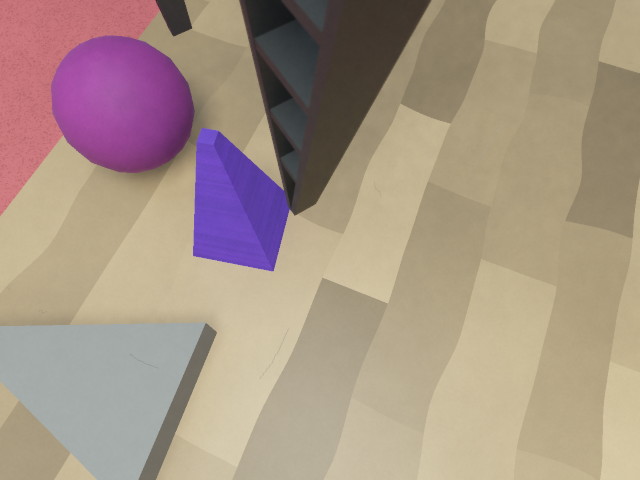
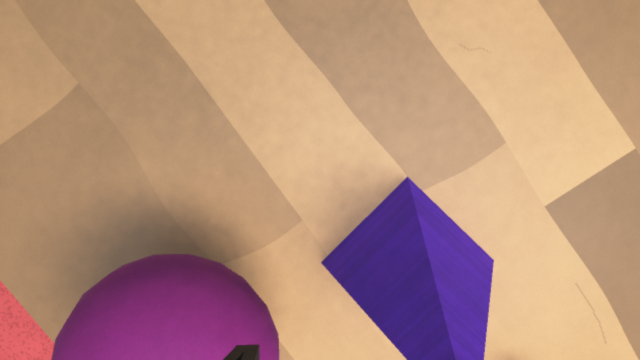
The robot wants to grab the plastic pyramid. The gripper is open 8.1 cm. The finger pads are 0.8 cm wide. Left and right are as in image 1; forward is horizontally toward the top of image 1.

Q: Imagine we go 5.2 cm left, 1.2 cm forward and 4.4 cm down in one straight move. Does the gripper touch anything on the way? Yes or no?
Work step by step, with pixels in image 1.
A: Path of the gripper's tip: (235, 108) to (137, 154)
Height above the table: 8.6 cm to 4.2 cm
After 3.9 cm, a finger hits the ball at (121, 67).
Answer: Yes
